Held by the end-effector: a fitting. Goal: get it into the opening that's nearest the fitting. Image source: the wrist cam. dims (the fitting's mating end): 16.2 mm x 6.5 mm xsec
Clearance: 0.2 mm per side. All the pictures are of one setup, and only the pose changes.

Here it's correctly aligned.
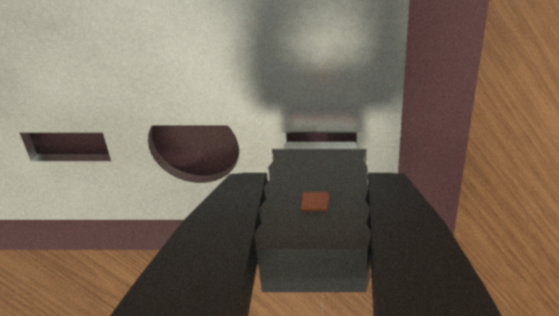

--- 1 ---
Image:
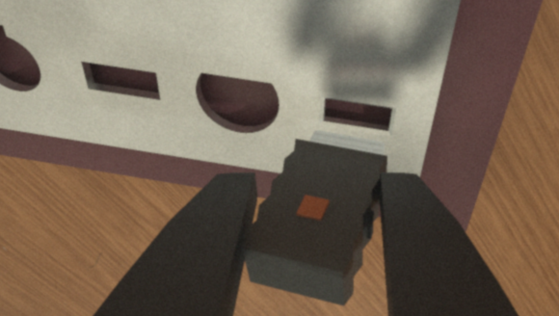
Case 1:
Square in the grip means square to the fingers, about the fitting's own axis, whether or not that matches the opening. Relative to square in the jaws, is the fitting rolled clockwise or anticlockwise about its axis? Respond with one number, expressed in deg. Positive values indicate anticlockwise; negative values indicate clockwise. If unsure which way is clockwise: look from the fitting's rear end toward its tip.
1.4
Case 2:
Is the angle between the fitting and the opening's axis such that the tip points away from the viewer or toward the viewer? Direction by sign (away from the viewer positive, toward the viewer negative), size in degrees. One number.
-6.0
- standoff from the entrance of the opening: 11.5 mm

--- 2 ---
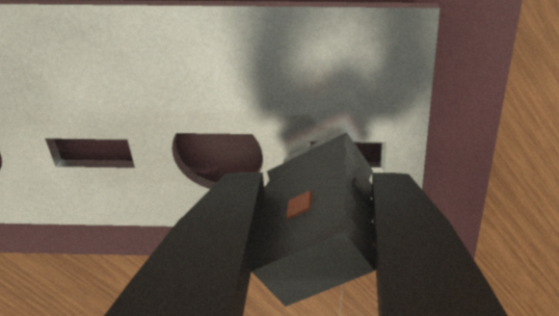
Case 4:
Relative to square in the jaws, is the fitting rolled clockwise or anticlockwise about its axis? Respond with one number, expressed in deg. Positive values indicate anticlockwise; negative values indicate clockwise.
30.1
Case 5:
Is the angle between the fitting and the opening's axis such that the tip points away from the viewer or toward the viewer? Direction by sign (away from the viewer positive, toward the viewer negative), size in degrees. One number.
0.0
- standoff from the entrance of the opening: 0.4 mm

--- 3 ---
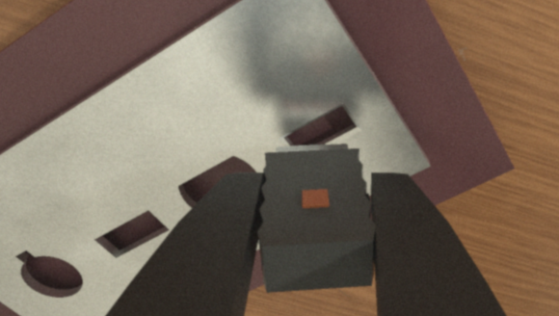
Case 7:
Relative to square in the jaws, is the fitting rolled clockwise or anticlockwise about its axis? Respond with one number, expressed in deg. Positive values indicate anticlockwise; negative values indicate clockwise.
0.1
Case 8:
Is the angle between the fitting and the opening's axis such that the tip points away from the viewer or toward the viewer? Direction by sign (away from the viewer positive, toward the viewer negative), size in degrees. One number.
2.3
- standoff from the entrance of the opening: 6.3 mm

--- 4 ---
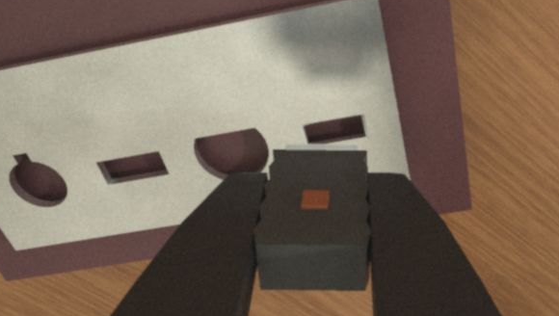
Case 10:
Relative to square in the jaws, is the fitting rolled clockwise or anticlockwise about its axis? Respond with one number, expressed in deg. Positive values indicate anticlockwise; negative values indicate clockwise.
-0.5
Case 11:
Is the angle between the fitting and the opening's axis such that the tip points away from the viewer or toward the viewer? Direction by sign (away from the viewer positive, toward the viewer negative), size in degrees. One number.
0.0
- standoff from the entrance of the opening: 24.1 mm
